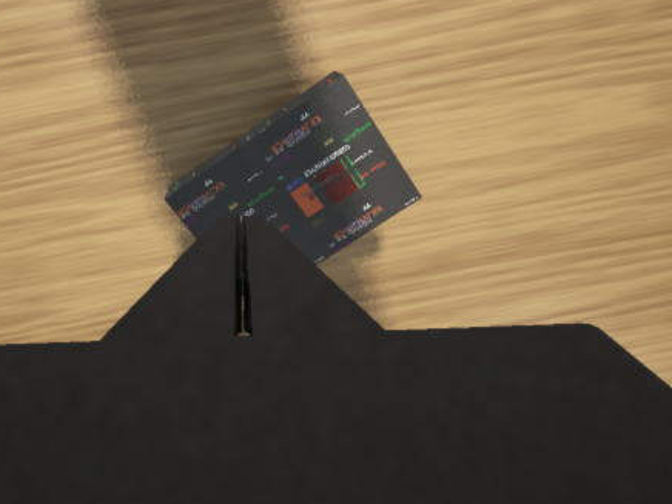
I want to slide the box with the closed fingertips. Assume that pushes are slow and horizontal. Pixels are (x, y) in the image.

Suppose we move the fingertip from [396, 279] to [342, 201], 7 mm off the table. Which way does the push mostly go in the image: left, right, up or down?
up

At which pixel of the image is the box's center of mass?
[292, 191]

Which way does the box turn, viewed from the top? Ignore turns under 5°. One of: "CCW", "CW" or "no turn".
CCW
